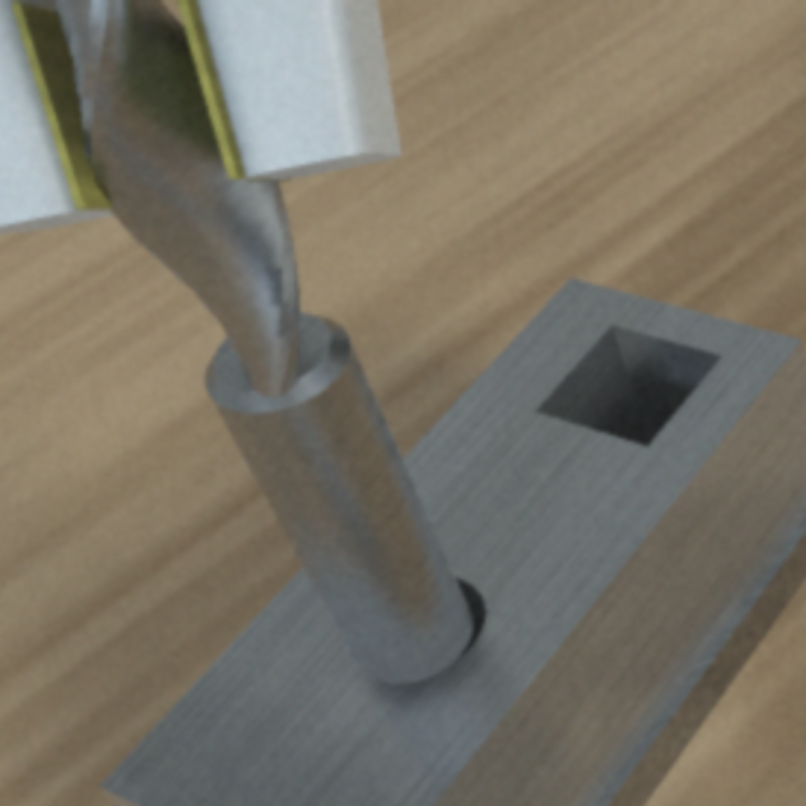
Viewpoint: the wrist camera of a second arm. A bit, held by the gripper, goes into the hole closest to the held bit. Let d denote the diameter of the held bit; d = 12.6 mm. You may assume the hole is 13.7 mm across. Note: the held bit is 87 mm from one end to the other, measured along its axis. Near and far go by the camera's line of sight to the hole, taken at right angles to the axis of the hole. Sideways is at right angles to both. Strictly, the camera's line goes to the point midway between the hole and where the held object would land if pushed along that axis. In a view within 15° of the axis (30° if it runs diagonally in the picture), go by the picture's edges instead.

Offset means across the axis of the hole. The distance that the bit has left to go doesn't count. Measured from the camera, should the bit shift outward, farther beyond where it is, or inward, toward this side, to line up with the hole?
Outward
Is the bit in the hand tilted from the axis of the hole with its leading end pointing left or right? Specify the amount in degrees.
left, 2°
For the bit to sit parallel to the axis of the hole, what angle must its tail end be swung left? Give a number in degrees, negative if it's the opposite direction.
2
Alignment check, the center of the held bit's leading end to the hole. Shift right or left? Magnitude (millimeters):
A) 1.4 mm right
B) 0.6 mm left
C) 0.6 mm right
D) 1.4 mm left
A
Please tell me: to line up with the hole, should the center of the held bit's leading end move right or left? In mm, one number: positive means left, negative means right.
-1.4
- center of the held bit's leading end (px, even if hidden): (416,643)
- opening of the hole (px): (422,625)
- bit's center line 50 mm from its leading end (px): (219,244)
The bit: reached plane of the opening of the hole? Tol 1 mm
yes
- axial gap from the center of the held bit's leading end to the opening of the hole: 0.6 mm
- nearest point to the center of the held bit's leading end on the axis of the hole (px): (420,621)
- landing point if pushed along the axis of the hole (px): (418,646)
